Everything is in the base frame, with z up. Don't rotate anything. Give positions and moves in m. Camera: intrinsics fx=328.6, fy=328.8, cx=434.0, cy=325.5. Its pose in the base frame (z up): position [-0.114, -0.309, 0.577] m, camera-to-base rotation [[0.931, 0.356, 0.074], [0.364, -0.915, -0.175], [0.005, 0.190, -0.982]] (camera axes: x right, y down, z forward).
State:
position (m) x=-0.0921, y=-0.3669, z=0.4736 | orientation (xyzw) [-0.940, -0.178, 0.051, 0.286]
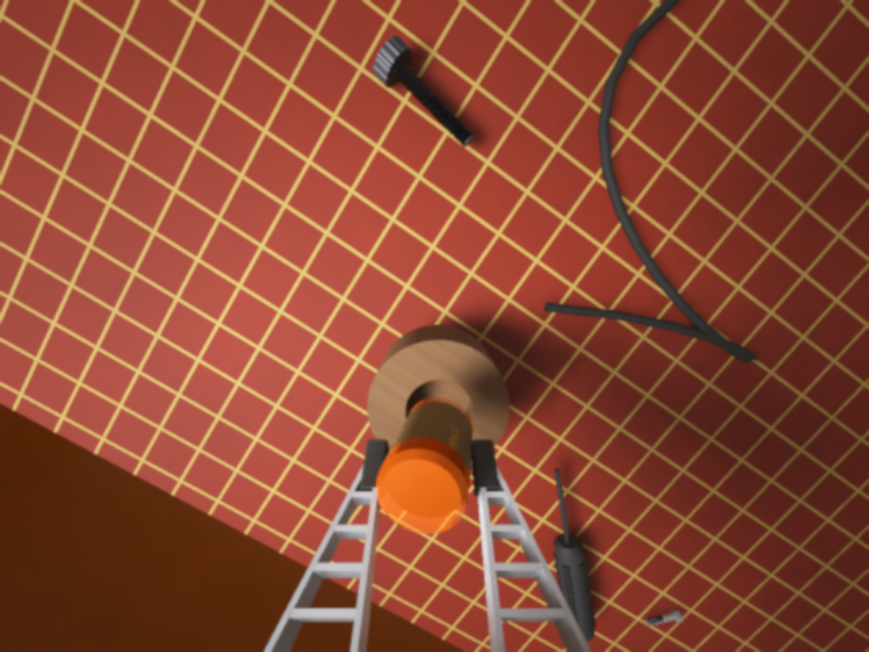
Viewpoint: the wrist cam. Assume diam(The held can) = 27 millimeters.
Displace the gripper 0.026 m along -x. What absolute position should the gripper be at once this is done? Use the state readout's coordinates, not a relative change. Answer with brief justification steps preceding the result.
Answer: Now at x=-0.0921, y=-0.3669, z=0.4736
Move by x=-0.0260, y=0.0000, z=0.0000
x: -0.0921 - 0.0260 = -0.1181
y: -0.3669 + 0.0000 = -0.3669
z: 0.4736 + 0.0000 = 0.4736
Answer: x=-0.1181, y=-0.3669, z=0.4736

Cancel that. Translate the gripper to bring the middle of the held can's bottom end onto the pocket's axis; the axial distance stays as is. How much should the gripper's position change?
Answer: x=0.0027, y=-0.0061, z=0.0000

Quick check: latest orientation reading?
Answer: [-0.940, -0.178, 0.051, 0.286]
